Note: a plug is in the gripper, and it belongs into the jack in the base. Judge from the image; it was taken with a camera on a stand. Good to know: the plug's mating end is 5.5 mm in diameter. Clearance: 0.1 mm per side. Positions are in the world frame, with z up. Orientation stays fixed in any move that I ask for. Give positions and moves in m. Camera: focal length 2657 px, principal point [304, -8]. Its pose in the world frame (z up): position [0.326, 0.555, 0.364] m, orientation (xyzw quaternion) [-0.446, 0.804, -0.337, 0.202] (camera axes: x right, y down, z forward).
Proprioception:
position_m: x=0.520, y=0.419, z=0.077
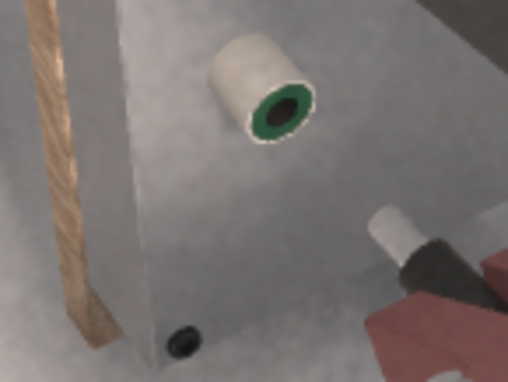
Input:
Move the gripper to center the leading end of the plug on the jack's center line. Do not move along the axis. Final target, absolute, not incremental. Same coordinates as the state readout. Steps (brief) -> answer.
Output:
Now at x=0.520, y=0.419, z=0.077
Move by x=0.000, y=0.000, z=-0.002
x: 0.520 + 0.000 = 0.520
y: 0.419 + 0.000 = 0.419
z: 0.077 - 0.002 = 0.075
Answer: x=0.520, y=0.419, z=0.075
